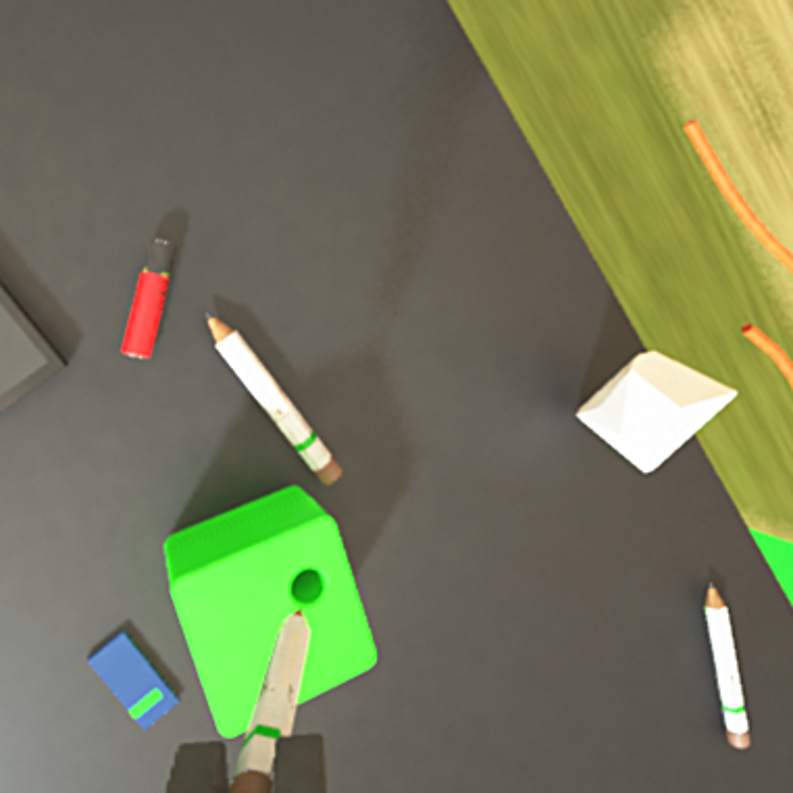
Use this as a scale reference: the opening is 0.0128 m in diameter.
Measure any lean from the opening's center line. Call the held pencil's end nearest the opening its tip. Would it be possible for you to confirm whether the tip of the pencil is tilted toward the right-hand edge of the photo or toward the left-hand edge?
It is tilted toward the right-hand edge.

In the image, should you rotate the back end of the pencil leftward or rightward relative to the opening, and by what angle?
Rightward, 21.4°

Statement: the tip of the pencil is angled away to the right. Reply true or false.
true

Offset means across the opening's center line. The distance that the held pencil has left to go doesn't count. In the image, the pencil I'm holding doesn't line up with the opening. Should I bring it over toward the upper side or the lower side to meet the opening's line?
lower

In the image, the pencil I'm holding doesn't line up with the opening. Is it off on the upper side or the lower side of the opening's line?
upper

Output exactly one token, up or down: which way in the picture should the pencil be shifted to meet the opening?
down

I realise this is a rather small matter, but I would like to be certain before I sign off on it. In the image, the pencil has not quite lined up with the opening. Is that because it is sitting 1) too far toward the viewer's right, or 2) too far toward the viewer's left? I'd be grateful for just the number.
2

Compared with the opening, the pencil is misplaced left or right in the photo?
Left

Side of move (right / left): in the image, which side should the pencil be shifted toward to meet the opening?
Right
